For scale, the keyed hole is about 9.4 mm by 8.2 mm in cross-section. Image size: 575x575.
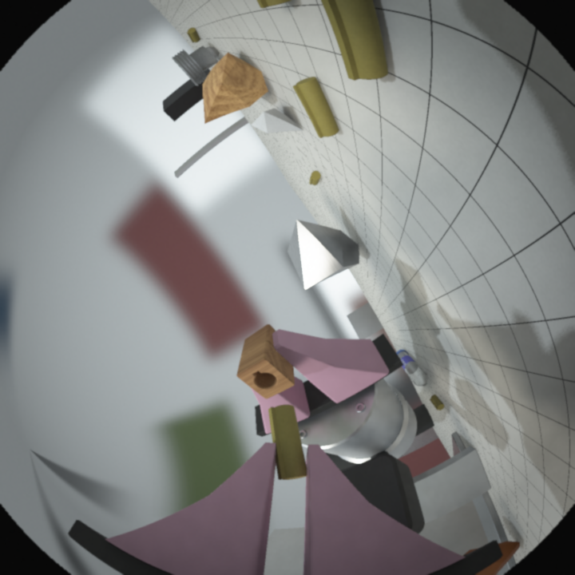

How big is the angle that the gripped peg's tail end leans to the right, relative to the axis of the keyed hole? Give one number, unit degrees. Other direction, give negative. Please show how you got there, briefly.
Tip at (282, 408)
20 mm back along its center line: (292, 464)
If it were straight, that would be at (283, 460)
The difference has a component of 9.9 px to the right
At about 3.43 px/mm, that's 9.9 / 3.43 = 2.9 mm
Its tail end leans asin(2.9 / 20) = 8° that way, so its tip points to the left
=> 8
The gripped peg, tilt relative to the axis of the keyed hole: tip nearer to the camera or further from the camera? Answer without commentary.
Nearer
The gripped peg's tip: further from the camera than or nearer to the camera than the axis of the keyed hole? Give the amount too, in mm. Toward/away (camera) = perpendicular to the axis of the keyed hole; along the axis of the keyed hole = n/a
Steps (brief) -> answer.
Tip at (282, 408), keyed hole at (265, 381)
Gap along the axis ≈ 10.2 mm
Pushed straight in, it lands at (282, 387)
Its miss has a component of 6.0 px further from the camera
Scale that way ≈ 1.79 px/mm
Offset = 6.0 / 1.79 = 3.4 mm
=> Further, 3.4 mm
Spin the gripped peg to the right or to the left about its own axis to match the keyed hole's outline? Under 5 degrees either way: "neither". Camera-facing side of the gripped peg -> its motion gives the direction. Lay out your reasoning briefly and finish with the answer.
Across its tip, its midline runs from (271, 407) to (294, 409)
Matched to the keyed hole, that would run from (274, 405) to (290, 411)
So it's rolled about 24° to the left
=> Right
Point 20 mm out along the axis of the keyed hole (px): (262, 426)
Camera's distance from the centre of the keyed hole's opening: 8.4 cm
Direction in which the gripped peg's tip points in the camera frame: [-0.16, -0.58, 0.80]
